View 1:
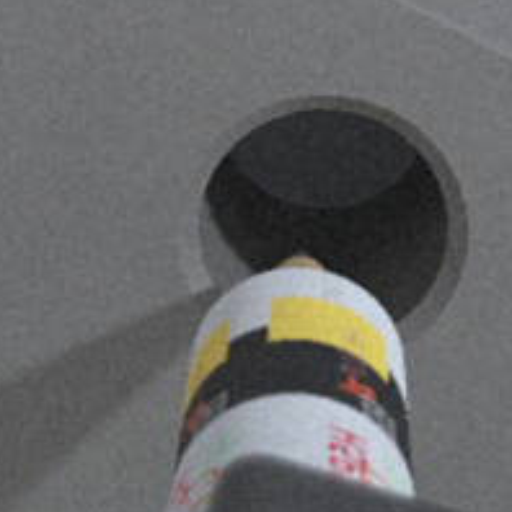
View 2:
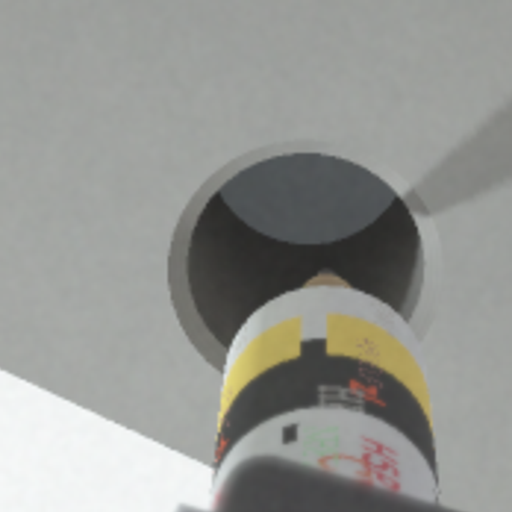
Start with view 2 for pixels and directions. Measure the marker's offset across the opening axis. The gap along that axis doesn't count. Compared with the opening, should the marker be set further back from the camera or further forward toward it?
Further back
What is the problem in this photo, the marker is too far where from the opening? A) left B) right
B
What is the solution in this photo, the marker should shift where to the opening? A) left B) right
A
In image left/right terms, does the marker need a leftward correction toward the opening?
Yes
